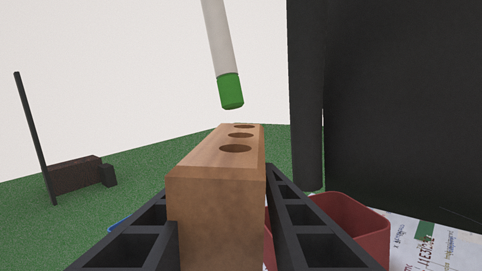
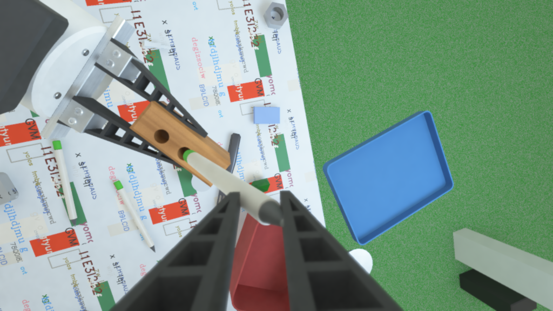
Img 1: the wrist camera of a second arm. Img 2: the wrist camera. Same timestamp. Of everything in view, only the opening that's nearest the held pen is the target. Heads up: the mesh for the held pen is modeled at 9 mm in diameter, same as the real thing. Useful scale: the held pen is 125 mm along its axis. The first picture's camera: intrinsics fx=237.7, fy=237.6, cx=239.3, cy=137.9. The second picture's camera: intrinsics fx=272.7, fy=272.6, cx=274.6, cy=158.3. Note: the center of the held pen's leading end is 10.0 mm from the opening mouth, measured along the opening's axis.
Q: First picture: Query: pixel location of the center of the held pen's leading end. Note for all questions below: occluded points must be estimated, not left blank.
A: (233,107)

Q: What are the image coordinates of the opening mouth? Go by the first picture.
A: (240,135)

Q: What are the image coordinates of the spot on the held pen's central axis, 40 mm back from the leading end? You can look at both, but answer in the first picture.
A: (213,9)

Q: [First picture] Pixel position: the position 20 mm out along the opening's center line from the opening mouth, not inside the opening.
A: (241,81)

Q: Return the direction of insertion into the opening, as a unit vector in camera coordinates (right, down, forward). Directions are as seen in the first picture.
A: [-0.01, 0.98, 0.22]

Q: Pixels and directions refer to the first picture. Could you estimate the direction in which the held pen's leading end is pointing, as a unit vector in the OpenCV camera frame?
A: [0.20, 0.98, -0.04]

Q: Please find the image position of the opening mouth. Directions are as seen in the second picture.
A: (184,153)

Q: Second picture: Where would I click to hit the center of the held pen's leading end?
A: (189,156)

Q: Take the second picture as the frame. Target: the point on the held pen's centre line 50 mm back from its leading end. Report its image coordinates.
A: (211,171)

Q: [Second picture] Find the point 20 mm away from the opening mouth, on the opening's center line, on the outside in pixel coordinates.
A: (180,159)

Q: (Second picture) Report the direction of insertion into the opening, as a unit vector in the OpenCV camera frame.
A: [-0.19, -0.21, 0.96]

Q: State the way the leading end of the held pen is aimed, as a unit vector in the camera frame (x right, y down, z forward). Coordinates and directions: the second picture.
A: [-0.50, -0.17, 0.85]

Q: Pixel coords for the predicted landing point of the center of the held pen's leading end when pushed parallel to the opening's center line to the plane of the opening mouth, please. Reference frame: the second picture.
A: (191,153)

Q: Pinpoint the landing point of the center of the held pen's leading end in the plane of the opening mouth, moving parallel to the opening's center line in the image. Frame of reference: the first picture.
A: (233,133)

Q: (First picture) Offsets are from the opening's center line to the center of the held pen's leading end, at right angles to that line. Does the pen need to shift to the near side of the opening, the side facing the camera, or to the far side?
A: near

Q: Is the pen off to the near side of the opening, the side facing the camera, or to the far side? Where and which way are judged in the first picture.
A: far

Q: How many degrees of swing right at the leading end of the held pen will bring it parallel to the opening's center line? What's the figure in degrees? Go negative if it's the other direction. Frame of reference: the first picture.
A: -12

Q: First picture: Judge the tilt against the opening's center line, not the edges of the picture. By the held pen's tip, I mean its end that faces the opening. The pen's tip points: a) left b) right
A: b

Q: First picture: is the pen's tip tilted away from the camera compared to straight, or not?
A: no

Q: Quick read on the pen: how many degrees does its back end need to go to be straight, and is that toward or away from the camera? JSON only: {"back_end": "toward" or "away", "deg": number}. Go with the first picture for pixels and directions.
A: {"back_end": "toward", "deg": 15}

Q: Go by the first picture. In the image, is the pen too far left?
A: Yes

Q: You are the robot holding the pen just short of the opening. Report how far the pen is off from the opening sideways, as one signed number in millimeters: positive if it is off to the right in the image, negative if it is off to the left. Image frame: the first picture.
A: -2.8 mm

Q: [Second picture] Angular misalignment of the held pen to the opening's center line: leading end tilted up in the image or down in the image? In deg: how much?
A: down, 1°
